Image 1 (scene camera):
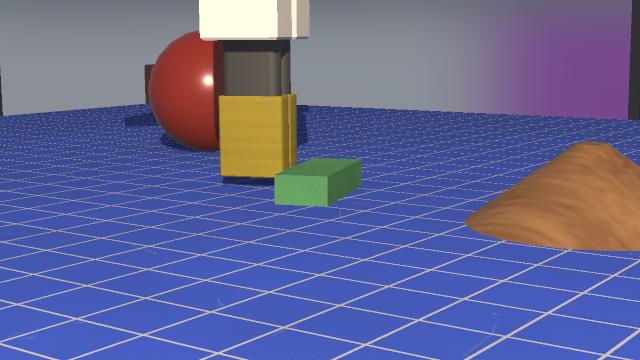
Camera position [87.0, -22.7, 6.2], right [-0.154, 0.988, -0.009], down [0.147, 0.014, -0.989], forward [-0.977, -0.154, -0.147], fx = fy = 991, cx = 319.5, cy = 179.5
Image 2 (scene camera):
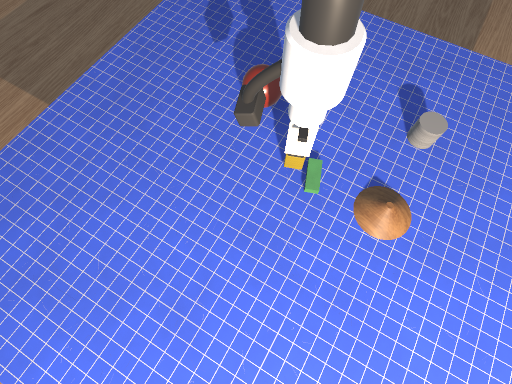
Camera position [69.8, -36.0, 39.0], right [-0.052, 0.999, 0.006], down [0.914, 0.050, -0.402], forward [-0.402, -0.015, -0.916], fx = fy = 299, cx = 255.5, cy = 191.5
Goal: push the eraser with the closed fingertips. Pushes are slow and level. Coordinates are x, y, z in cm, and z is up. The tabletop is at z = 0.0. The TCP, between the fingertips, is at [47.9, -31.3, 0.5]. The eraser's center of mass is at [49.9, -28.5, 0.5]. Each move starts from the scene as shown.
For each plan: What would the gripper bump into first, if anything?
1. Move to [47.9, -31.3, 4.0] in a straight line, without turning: Nothing
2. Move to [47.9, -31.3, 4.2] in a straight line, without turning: Nothing
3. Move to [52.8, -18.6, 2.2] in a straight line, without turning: The eraser
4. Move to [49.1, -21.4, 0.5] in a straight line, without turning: The eraser
